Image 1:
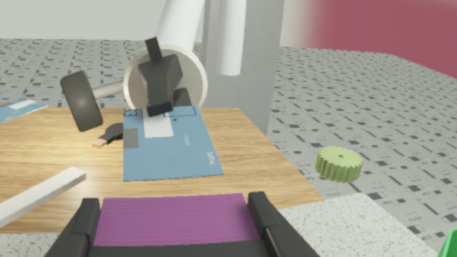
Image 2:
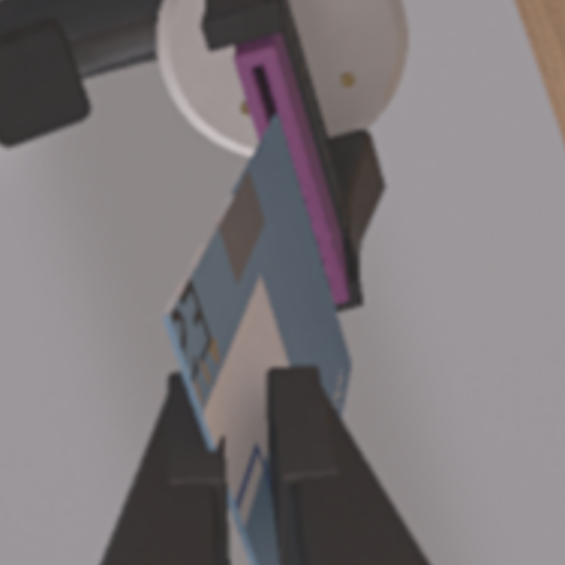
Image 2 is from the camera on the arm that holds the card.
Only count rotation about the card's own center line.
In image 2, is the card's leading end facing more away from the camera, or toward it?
away
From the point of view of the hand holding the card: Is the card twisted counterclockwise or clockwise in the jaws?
counterclockwise
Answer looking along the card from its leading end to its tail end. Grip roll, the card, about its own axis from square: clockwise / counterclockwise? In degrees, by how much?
clockwise, 15°
